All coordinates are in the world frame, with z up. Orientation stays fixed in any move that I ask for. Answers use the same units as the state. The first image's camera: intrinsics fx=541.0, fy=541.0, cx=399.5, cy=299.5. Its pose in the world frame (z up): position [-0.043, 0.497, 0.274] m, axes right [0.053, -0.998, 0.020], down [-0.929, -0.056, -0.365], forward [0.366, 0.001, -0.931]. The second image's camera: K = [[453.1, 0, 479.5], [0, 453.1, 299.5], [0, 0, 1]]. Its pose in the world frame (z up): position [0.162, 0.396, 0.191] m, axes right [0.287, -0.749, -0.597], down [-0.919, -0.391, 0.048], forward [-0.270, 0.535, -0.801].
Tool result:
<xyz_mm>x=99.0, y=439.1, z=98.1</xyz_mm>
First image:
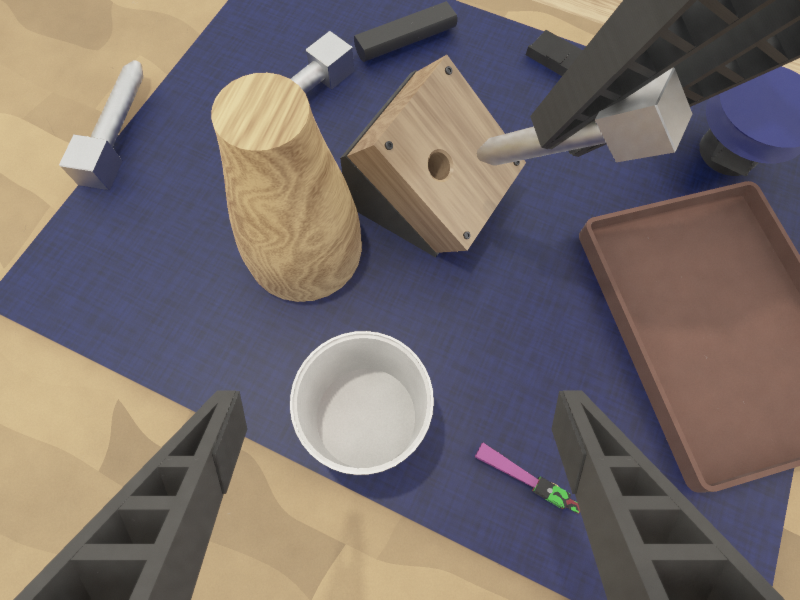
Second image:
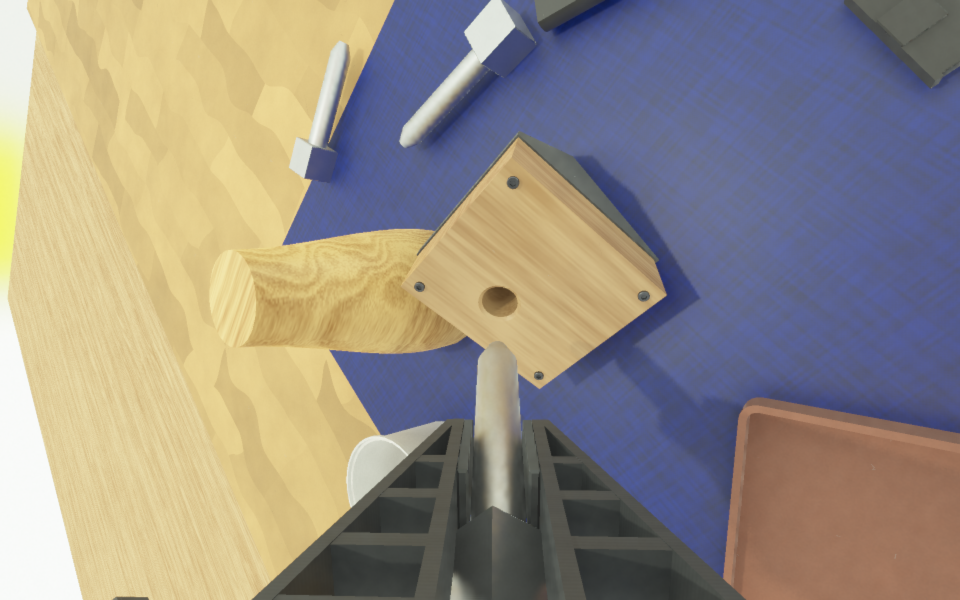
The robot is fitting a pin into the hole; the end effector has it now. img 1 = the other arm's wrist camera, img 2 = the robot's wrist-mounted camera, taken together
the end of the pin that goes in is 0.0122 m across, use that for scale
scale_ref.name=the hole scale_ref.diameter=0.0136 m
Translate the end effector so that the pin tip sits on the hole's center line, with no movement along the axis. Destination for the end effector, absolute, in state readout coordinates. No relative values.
x=97.8, y=441.1, z=99.0
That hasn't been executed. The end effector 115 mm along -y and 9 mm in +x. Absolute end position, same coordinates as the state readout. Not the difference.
x=108.0, y=324.1, z=98.1
